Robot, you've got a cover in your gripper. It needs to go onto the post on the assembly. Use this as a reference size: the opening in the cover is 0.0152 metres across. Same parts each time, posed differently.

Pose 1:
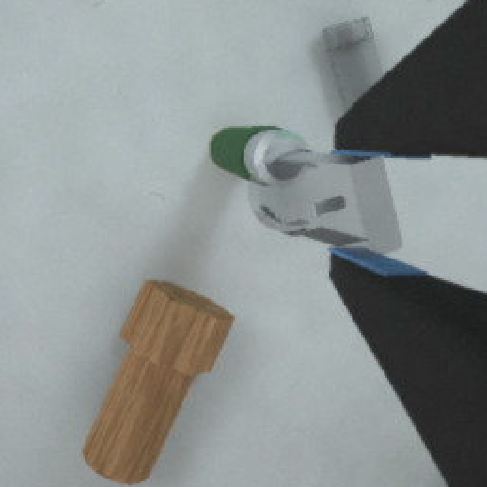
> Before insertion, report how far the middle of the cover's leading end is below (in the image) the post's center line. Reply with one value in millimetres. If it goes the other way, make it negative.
7
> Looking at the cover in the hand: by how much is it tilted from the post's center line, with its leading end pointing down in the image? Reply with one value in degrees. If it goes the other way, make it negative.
0
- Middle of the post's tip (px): x=284, y=159
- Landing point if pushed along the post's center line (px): x=283, y=189
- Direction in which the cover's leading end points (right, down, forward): [-0.39, 0.00, 0.92]

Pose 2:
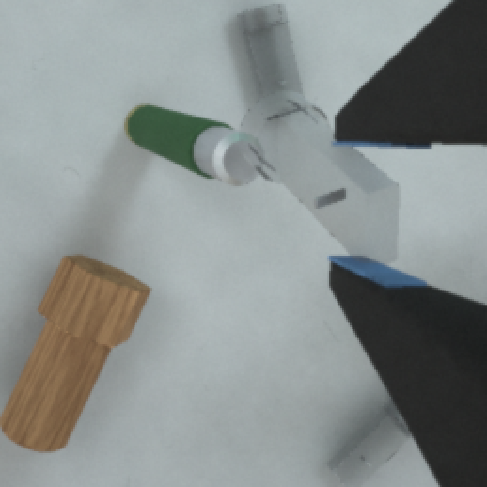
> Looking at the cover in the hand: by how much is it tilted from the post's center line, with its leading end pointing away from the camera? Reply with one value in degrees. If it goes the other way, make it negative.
-11
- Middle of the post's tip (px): x=241, y=160
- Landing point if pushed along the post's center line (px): x=242, y=122
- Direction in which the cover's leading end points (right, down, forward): [-0.46, -0.42, 0.78]
